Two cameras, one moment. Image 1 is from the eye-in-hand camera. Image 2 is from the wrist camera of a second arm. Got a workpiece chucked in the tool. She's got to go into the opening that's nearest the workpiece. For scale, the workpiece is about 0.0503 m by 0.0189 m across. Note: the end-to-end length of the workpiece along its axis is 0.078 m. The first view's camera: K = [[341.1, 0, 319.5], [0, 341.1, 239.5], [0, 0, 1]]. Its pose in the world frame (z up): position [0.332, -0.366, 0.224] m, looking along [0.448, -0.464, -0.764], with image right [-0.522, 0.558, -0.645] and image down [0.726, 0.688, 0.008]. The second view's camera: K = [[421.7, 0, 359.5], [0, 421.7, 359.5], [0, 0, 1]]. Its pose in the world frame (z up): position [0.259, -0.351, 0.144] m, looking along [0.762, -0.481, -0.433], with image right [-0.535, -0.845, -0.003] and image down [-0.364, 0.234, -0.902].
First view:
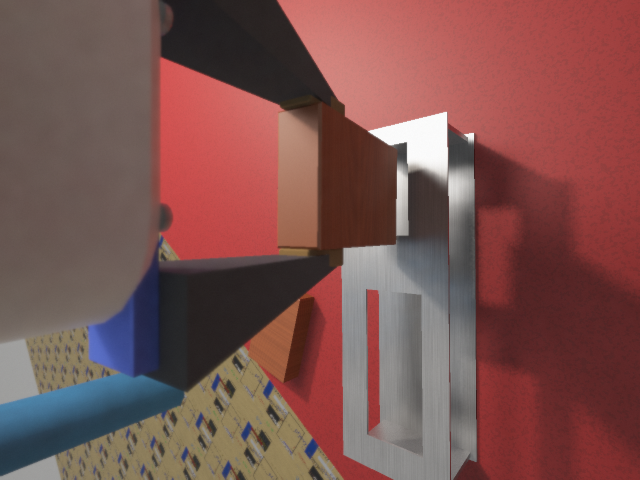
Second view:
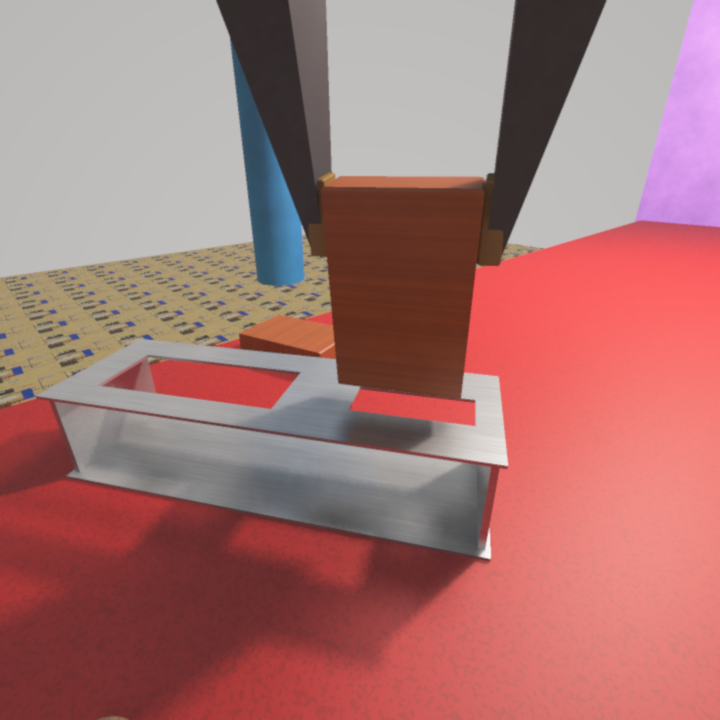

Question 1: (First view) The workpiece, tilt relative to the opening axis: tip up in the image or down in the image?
Down
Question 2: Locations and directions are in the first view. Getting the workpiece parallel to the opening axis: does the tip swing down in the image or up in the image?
Up
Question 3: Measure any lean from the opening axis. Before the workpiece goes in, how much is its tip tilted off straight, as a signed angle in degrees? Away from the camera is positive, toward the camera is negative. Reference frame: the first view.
+8°
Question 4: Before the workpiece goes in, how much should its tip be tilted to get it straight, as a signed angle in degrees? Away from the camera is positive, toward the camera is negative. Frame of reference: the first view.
-8°
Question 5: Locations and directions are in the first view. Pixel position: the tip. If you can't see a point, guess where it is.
(380, 198)
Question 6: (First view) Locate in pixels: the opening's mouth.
(391, 190)
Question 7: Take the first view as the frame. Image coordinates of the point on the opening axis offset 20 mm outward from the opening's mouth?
(372, 186)
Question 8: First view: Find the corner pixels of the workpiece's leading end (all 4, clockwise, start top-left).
(366, 155), (396, 152), (395, 242), (365, 242)
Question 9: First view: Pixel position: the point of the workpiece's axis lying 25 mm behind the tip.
(361, 193)
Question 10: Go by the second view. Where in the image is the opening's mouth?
(413, 404)
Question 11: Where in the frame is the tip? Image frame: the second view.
(401, 379)
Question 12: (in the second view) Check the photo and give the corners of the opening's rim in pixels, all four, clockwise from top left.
(360, 386), (475, 399), (475, 426), (348, 409)
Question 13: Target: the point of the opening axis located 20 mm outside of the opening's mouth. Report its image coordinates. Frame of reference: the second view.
(415, 363)
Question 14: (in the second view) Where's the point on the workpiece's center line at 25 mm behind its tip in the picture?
(402, 327)
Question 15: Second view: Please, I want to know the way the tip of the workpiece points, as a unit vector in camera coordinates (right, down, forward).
[0.04, 0.83, 0.55]
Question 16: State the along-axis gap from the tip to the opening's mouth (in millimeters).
11.7 mm
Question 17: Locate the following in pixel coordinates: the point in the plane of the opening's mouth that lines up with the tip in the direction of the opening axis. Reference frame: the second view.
(400, 402)
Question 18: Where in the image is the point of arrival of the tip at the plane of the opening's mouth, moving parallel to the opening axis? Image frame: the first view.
(390, 200)
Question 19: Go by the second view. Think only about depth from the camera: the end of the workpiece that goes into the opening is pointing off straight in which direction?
Away from the camera
